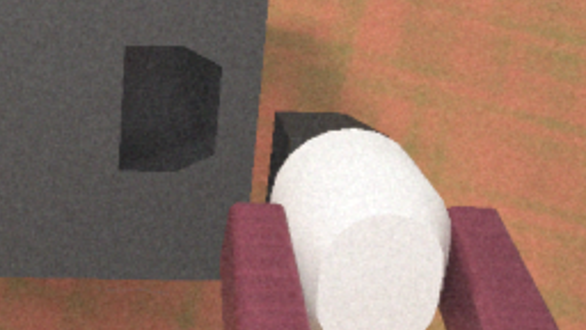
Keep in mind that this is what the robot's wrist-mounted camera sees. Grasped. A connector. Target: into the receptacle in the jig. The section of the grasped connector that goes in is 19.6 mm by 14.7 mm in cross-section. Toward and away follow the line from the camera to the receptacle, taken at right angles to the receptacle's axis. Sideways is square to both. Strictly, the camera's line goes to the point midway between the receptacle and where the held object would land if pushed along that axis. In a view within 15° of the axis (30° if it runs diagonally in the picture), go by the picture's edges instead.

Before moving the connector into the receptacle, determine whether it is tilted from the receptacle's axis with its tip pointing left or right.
right
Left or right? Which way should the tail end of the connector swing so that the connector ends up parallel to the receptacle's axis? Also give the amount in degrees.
3° right
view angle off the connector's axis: 24°
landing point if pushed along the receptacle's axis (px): (277, 121)
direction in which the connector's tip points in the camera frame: [0.05, -0.39, 0.92]
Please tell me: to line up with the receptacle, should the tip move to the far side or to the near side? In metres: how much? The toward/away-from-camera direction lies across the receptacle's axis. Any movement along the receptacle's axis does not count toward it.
0.011 m to the near side
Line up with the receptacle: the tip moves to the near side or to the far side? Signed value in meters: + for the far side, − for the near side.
-0.011
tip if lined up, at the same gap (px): (197, 170)
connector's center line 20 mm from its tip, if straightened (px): (364, 238)
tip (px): (323, 183)
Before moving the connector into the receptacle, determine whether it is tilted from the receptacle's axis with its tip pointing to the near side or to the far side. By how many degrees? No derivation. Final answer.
1° to the near side
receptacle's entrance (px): (170, 110)
